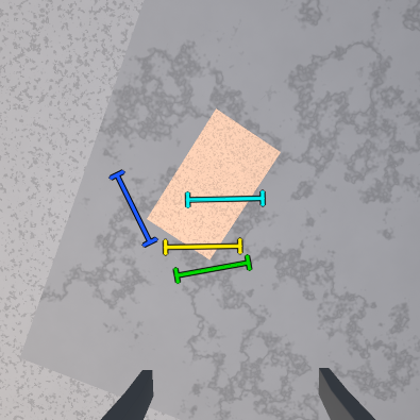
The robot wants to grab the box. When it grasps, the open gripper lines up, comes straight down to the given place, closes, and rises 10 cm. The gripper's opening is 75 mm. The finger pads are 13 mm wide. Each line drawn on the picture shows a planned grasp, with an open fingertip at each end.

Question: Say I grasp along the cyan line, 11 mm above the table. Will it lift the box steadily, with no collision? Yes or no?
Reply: No
